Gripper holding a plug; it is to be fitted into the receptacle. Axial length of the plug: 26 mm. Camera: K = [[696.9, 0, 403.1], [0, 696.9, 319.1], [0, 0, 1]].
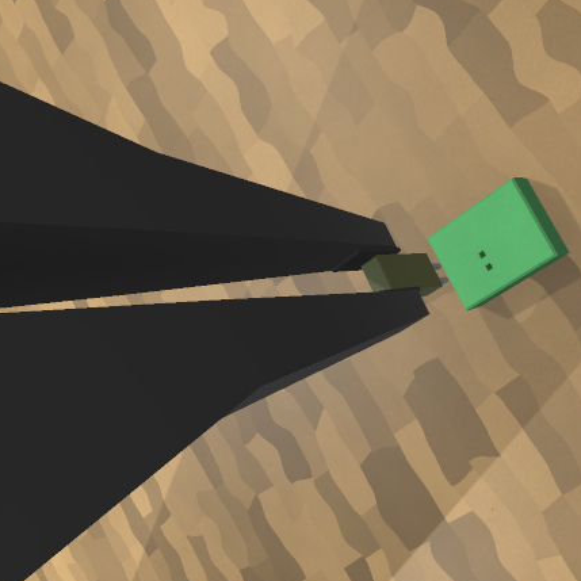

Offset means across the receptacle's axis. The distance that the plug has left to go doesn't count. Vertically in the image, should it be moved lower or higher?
Higher
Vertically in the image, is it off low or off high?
Low
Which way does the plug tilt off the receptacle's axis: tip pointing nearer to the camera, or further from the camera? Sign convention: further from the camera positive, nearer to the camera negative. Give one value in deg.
0
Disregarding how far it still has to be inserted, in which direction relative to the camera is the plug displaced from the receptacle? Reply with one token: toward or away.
away
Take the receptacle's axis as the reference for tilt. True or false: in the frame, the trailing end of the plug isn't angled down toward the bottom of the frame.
True
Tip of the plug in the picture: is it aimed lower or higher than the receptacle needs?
lower
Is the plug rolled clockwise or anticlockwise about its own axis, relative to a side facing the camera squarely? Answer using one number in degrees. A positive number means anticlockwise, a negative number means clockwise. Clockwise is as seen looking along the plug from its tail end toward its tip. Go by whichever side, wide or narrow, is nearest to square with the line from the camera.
25
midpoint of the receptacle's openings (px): (485, 260)
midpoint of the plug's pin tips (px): (442, 273)
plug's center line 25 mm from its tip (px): (379, 278)
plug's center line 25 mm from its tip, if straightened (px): (382, 285)
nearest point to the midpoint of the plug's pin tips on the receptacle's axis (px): (450, 267)
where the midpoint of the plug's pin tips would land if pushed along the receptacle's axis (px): (478, 265)
